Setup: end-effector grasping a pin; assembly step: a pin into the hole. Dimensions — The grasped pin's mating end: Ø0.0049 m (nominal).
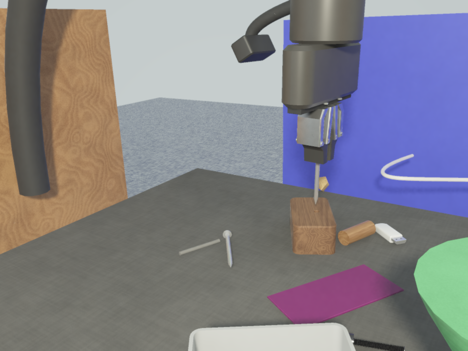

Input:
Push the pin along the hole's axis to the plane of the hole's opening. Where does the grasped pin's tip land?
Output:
x=315, y=211

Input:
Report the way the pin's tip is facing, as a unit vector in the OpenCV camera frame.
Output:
[0.01, 0.93, 0.36]

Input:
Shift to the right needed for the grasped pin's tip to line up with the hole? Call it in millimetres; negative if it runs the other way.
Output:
1.3

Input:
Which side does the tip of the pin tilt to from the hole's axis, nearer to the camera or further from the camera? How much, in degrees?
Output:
further, 2°

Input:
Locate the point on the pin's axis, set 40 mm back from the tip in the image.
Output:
x=317, y=172

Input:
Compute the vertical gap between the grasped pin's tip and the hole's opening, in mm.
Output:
8.9 mm

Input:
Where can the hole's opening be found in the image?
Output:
x=316, y=211

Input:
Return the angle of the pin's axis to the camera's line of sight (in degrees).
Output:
65°

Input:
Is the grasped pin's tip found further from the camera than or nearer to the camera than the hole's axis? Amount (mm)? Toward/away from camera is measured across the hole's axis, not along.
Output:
Can't tell exactly from this view: somewhere between 8.0 mm nearer and 5.0 mm further. I'd look again from closer, or from another side.
